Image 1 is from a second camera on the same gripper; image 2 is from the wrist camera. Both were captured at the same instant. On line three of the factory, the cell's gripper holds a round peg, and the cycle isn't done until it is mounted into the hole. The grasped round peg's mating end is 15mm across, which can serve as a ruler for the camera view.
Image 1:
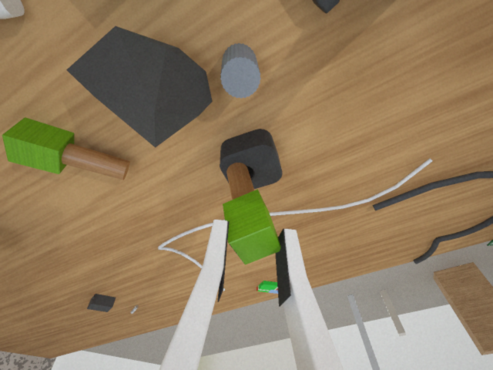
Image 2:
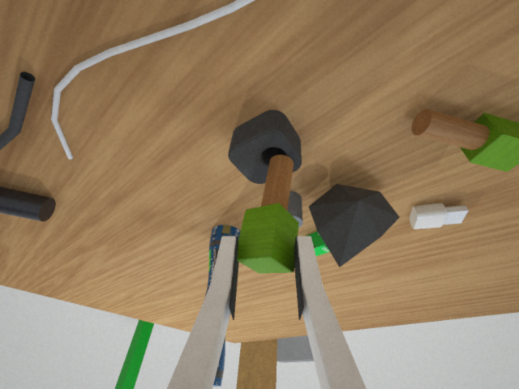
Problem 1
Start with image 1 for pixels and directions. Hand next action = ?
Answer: Tilt the round peg's tail end 8 deg left and 5 deg away from the camera, pivoting on its tip. Shift the round peg 4.2 mm right and 4.0 mm away from the camera. Then push it straight in.
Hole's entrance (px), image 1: (243, 174)
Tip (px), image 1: (237, 171)
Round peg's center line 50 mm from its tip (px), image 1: (250, 223)
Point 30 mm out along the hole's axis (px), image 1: (245, 205)
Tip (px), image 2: (281, 163)
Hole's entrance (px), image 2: (273, 157)
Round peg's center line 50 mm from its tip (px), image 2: (269, 235)
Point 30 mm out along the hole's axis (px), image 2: (272, 194)
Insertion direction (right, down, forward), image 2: [0.05, -0.77, 0.64]
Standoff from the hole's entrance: 1.4 mm
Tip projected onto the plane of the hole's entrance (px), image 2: (281, 161)
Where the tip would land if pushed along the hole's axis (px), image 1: (237, 170)
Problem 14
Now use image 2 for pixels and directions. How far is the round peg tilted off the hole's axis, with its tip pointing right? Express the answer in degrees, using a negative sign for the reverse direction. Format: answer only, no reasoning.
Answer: 6
